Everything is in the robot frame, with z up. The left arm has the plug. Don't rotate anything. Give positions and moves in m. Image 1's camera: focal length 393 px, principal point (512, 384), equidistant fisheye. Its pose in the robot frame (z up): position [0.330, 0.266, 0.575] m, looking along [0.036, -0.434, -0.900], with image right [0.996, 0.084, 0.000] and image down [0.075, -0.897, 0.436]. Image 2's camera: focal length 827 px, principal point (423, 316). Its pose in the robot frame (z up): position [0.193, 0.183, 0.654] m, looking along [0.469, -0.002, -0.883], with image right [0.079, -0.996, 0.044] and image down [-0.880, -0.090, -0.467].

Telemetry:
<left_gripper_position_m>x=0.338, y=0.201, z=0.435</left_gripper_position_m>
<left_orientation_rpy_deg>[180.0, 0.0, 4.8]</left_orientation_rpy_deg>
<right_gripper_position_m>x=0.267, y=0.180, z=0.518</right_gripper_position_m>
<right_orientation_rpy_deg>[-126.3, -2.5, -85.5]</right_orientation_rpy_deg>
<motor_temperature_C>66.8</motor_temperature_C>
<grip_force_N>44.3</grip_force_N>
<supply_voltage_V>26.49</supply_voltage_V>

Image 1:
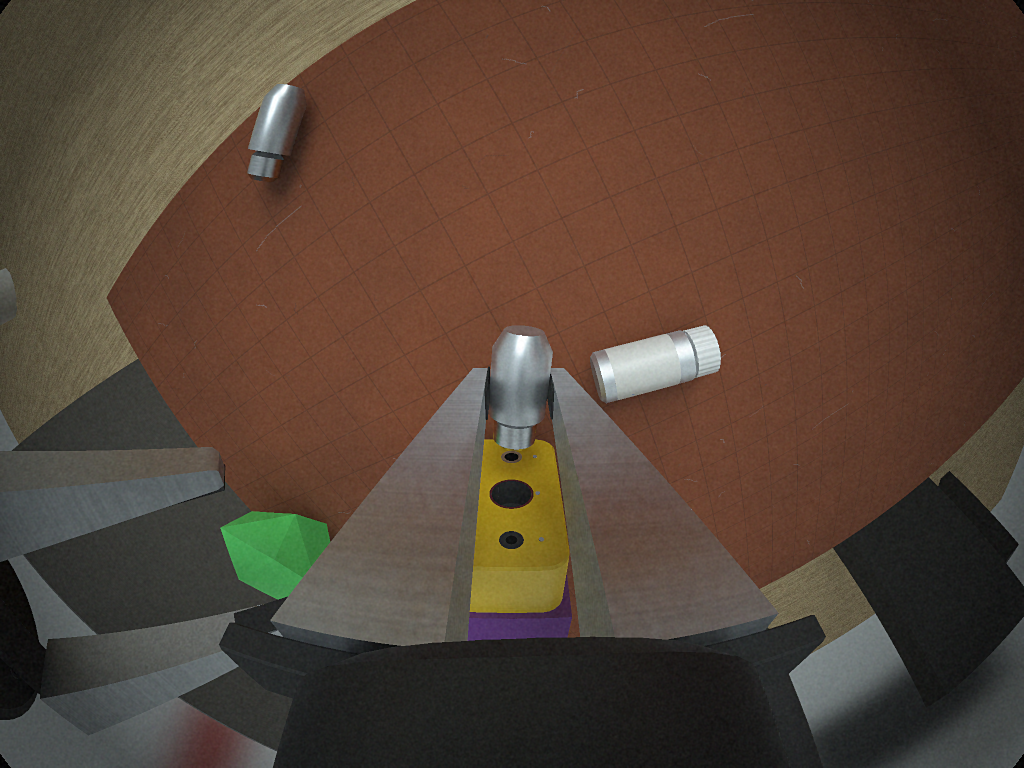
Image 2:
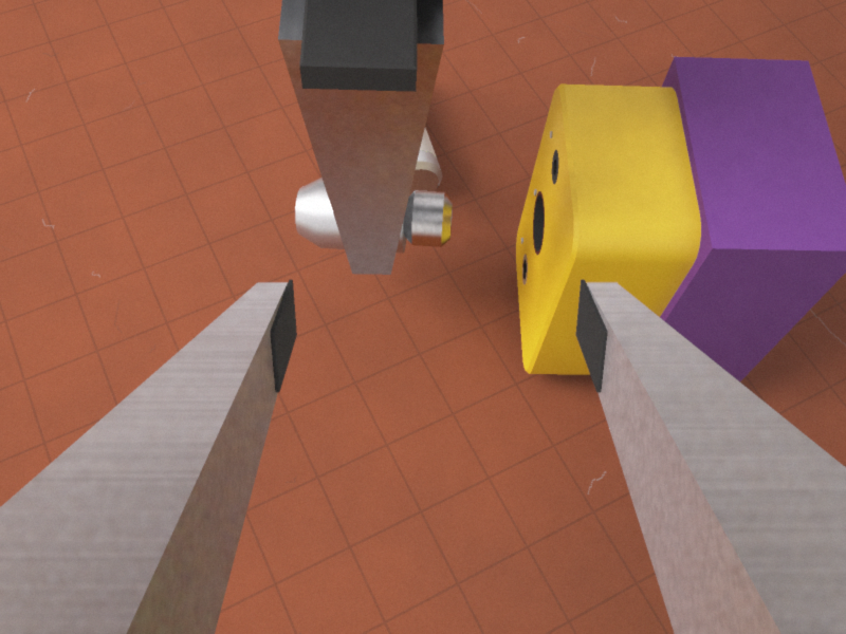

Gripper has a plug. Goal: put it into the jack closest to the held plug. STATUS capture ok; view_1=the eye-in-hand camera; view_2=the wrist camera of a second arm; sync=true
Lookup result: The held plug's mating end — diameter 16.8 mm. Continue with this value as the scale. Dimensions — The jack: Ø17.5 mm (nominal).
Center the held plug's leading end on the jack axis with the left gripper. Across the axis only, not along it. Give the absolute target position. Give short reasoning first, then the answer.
Now at x=0.338, y=0.201, z=0.435
Move by x=-0.001, y=0.000, z=0.000
x: 0.338 - 0.001 = 0.337
y: 0.201 + 0.000 = 0.201
z: 0.435 + 0.000 = 0.435
Final answer: x=0.337, y=0.201, z=0.435
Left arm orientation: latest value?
[180.0, 0.0, 4.8]
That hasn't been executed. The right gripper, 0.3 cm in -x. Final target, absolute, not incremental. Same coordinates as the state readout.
x=0.264, y=0.180, z=0.518
